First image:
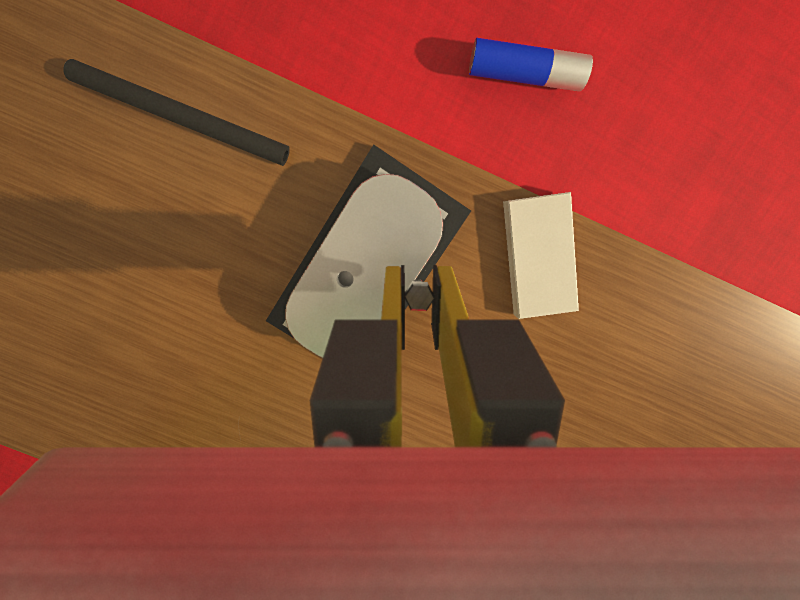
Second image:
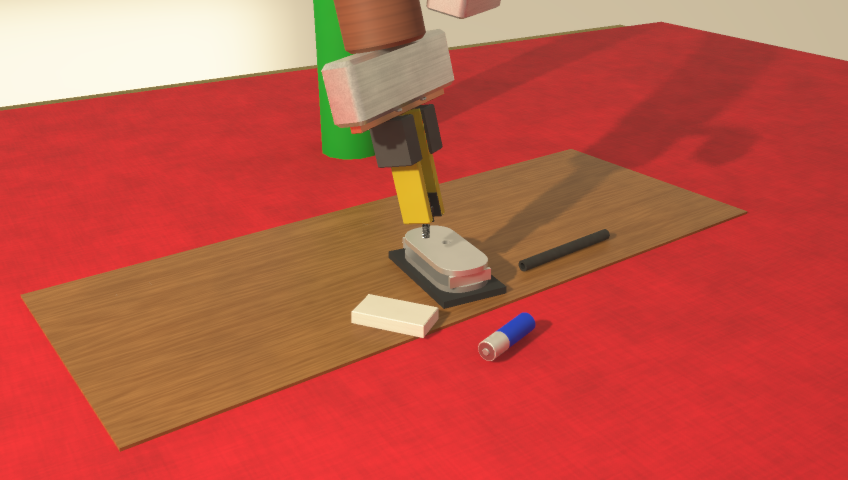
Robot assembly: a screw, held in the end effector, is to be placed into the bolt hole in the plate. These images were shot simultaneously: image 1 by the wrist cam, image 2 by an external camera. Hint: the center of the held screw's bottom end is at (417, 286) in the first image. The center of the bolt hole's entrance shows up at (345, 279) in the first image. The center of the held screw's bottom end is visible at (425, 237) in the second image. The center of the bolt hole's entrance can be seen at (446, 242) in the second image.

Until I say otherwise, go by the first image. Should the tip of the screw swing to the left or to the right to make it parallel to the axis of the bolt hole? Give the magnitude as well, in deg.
Left, 1 deg
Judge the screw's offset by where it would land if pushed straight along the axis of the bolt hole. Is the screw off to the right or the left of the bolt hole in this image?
The right
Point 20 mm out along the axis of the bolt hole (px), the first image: (338, 286)
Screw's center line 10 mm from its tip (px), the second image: (425, 225)
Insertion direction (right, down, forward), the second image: [0.00, 0.91, 0.41]
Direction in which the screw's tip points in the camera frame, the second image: [0.00, 0.91, 0.41]
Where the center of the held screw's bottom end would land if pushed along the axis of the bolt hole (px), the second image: (425, 256)
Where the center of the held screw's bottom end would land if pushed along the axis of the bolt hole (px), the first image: (416, 280)
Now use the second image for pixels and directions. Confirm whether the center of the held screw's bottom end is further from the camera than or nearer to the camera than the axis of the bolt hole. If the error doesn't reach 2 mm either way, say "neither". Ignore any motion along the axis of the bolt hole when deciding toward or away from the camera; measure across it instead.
Nearer
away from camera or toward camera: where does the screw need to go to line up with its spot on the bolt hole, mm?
away from camera, 26.6 mm
